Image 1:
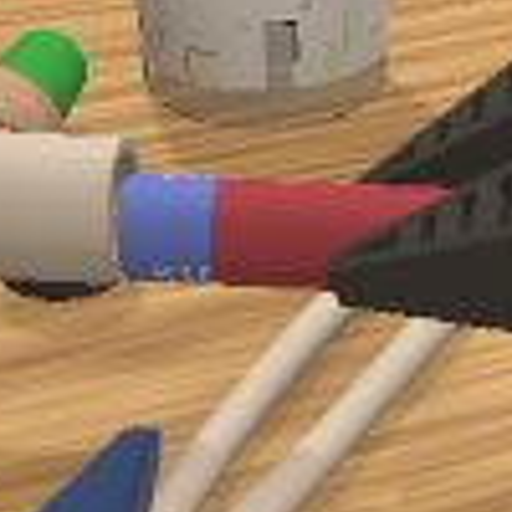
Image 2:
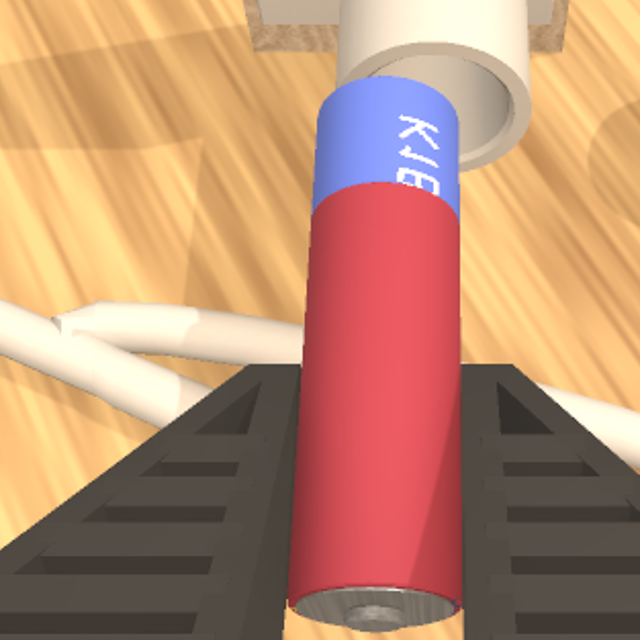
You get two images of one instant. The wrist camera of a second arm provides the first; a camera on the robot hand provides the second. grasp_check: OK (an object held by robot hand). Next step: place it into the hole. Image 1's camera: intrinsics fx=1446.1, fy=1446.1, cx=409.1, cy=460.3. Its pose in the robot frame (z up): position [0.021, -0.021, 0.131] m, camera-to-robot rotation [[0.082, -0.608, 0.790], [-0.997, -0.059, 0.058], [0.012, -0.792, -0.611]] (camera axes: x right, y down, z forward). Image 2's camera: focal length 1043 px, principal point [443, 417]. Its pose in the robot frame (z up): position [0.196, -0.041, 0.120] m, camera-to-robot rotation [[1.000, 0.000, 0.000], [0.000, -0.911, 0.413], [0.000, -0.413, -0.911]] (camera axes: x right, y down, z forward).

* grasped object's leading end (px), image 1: [128, 227]
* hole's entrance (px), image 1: [127, 211]
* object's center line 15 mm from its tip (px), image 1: [238, 232]
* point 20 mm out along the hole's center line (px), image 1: [271, 218]
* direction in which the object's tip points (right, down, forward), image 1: [-1.00, -0.06, 0.06]
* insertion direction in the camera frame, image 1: [-1.00, -0.06, 0.06]
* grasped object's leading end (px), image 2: [388, 123]
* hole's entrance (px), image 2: [433, 114]
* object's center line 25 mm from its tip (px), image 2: [382, 340]
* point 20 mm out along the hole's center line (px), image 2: [432, 282]
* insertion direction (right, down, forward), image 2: [0.00, -0.91, 0.41]
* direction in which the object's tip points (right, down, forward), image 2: [0.00, -0.91, 0.41]
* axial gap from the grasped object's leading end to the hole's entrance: 1.2 mm
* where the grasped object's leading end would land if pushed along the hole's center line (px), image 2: [388, 113]
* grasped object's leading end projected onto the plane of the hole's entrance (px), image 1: [119, 226]
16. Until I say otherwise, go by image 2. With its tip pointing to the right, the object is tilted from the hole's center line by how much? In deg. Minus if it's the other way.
0
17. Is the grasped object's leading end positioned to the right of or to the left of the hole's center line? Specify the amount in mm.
4.5 mm left
